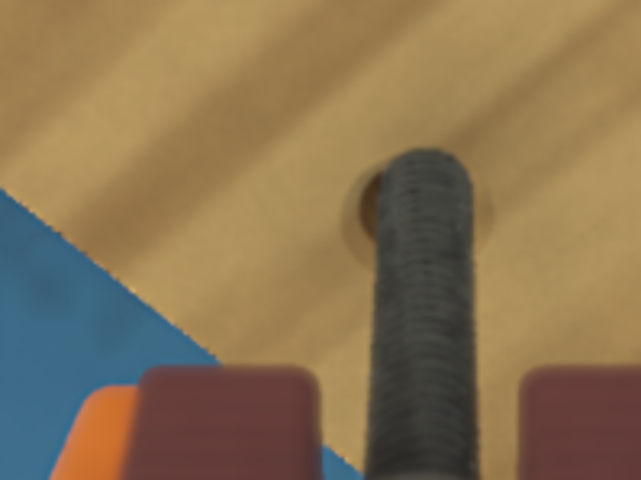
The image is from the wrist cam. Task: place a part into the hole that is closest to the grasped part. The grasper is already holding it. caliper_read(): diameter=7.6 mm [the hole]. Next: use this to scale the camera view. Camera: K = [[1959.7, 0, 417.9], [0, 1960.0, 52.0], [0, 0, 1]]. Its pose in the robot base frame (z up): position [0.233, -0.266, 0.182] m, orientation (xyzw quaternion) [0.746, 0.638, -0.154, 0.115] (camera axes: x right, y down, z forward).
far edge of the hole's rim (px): (423, 267)

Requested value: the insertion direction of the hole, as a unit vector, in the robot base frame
[-0.54, -0.30, -0.78]
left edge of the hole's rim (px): (359, 225)
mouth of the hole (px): (417, 219)
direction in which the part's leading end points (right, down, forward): [0.01, -0.47, 0.88]
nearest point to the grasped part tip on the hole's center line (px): (419, 242)
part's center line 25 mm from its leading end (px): (422, 443)

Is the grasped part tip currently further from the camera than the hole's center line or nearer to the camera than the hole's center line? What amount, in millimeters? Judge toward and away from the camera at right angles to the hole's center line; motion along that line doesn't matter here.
nearer, 4.2 mm

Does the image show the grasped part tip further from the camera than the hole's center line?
no
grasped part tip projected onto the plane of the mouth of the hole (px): (423, 163)
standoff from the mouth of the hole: 2.7 mm

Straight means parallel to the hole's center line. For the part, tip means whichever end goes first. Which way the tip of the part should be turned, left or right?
It should be turned to the left.

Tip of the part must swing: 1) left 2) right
1

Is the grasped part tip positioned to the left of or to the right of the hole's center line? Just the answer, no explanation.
right

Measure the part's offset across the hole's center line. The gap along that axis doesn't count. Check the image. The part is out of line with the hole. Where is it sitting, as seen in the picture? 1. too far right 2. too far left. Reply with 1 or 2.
1

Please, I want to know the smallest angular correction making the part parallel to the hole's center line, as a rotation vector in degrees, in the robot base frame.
[-3, 1, 2]
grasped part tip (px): (425, 185)
